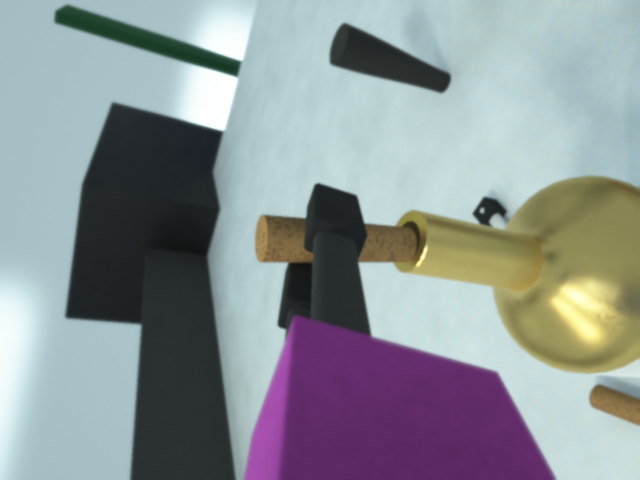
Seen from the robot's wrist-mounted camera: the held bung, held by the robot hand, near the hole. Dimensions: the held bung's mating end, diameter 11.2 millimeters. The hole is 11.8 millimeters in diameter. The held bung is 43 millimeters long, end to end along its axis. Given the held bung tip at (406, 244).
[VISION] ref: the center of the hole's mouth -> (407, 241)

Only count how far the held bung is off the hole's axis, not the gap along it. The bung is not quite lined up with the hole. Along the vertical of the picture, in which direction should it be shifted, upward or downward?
Upward
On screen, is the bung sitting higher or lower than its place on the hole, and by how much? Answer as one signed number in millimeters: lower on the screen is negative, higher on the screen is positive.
-1 mm
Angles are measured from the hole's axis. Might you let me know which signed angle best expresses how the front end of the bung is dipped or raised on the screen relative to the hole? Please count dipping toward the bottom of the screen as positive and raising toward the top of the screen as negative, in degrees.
-7°
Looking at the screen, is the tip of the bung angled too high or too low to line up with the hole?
Too high
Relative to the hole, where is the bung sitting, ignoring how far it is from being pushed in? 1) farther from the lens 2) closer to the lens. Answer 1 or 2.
2
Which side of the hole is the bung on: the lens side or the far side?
the lens side
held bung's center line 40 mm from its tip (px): (270, 238)
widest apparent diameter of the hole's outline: 41 px
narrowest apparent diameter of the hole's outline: 23 px
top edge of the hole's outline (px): (411, 220)
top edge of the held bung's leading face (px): (408, 227)
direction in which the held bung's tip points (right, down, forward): [0.92, 0.04, 0.38]
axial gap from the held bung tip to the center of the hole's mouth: 1 mm
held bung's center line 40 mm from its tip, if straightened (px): (273, 220)
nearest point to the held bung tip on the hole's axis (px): (405, 240)
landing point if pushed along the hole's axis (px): (408, 245)
